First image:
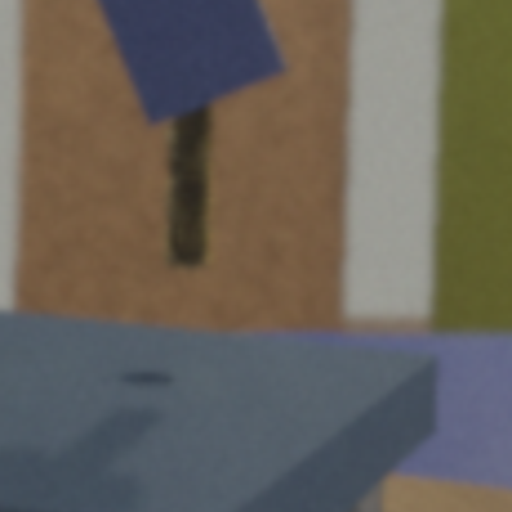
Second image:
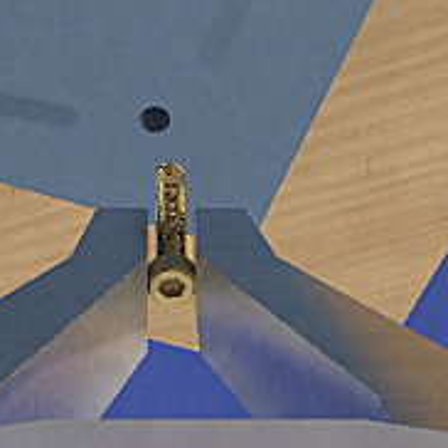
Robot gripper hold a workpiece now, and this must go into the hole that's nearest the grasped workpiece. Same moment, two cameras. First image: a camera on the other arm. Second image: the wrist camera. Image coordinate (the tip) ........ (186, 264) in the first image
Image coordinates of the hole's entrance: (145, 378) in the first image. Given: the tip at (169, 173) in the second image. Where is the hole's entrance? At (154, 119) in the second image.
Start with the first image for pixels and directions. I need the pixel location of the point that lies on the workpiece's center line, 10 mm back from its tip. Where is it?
(190, 139)
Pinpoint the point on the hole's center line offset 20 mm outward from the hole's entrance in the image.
(151, 125)
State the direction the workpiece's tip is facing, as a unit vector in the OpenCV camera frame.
[-0.02, 1.00, 0.06]
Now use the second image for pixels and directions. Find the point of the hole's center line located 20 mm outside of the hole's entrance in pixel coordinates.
(155, 205)
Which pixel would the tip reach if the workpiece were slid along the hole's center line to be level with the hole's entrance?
(168, 137)
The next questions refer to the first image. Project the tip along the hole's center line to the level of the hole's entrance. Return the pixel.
(184, 374)
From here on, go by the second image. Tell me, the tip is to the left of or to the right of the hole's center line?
right
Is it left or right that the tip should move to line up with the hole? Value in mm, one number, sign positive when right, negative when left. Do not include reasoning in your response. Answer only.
-2
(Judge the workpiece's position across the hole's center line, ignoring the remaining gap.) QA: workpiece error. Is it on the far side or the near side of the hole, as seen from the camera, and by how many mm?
Far side, 3 mm
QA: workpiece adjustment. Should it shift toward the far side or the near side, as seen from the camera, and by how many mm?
Near side, 3 mm
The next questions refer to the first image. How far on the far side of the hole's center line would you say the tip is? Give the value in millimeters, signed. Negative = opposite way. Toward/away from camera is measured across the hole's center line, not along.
2
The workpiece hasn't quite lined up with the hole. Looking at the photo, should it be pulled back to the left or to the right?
It should be pulled back to the left.
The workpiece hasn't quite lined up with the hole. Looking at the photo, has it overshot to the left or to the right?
It has overshot to the right.
